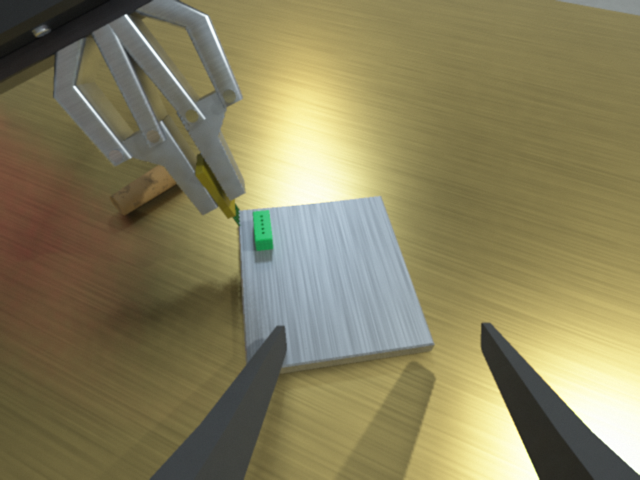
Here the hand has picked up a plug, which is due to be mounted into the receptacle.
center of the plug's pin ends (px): (239, 217)
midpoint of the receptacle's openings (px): (262, 224)
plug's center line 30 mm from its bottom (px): (203, 167)
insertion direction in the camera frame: [-0.02, 0.63, 0.78]
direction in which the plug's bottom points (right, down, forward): [0.33, 0.62, 0.71]
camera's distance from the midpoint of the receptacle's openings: 19.3 cm
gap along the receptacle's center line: 6.9 mm
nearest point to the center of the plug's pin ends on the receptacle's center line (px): (260, 214)
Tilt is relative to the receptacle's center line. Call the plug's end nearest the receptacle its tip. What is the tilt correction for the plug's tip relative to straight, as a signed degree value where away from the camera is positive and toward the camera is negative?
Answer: +7°
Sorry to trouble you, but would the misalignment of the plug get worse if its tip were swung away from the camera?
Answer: No
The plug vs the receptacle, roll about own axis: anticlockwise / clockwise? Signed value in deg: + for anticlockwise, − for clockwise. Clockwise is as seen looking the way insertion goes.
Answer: 1
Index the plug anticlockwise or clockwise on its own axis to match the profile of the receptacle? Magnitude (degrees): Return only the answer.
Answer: clockwise, 1°
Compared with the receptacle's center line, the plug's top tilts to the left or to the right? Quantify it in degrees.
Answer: left, 20°
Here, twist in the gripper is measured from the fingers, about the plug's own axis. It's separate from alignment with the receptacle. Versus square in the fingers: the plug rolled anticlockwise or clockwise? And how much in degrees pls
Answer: clockwise, 10°
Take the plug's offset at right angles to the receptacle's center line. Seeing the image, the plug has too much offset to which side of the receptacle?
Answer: The left
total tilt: 21°
